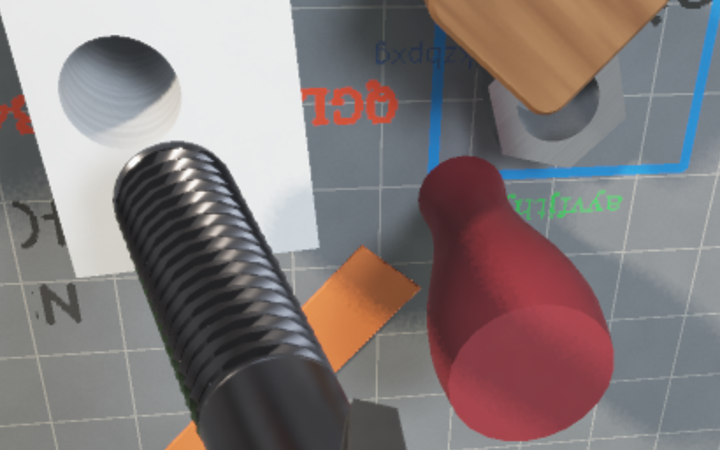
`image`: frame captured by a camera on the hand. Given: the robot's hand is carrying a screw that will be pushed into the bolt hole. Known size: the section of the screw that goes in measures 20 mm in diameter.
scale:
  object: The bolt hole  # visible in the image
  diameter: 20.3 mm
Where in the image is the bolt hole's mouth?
(120, 94)
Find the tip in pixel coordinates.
(173, 194)
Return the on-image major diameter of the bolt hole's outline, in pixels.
126 px
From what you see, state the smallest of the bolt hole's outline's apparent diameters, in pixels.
111 px
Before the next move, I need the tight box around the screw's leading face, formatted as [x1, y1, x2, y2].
[115, 142, 228, 242]
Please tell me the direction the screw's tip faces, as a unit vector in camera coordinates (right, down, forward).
[-0.38, -0.67, 0.64]
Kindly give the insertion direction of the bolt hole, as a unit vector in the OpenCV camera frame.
[-0.20, -0.67, 0.71]
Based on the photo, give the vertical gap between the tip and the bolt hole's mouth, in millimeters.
23 mm
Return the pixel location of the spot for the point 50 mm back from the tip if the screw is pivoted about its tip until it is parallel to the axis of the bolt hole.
(181, 384)
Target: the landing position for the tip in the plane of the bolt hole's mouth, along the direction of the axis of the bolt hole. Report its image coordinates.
(170, 128)
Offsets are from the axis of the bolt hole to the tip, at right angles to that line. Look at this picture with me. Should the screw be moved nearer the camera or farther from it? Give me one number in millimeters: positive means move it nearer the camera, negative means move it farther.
+6 mm
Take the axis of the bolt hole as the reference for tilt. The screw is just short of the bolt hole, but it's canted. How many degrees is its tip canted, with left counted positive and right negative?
+12°
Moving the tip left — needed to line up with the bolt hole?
Yes
